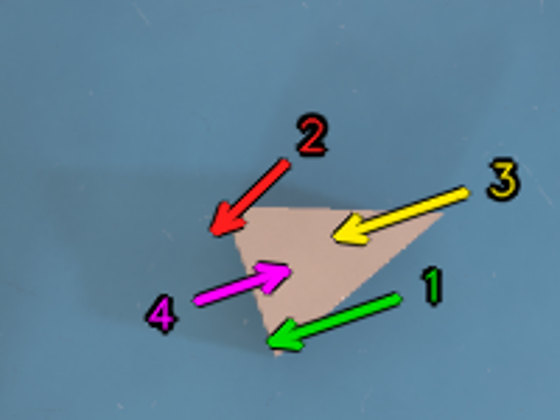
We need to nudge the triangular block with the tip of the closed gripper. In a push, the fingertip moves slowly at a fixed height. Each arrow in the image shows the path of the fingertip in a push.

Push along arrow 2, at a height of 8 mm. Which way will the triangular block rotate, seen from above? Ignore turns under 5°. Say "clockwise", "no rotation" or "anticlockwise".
anticlockwise
